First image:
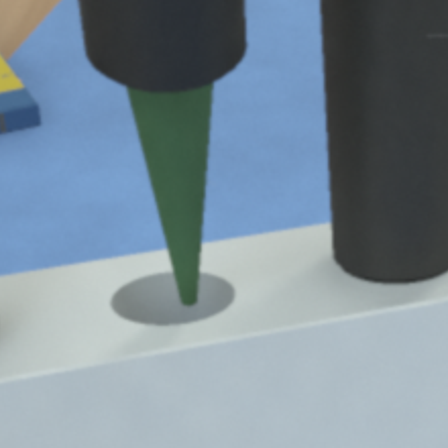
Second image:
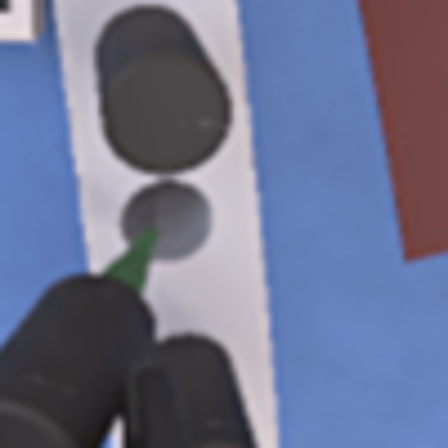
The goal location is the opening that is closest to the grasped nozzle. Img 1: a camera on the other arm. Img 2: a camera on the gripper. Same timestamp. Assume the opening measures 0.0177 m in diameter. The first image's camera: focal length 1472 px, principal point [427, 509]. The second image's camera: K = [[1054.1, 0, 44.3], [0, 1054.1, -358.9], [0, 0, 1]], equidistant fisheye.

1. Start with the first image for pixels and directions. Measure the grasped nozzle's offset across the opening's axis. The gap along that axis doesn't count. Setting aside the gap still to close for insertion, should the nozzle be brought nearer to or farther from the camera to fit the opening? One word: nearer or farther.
farther

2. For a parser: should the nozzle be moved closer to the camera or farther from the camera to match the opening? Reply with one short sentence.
It should be moved farther from the camera.

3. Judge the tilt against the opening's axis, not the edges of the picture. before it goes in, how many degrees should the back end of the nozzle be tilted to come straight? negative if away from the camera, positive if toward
-16°

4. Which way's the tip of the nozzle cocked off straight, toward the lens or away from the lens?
Away

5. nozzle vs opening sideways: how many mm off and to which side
2.1 mm, right
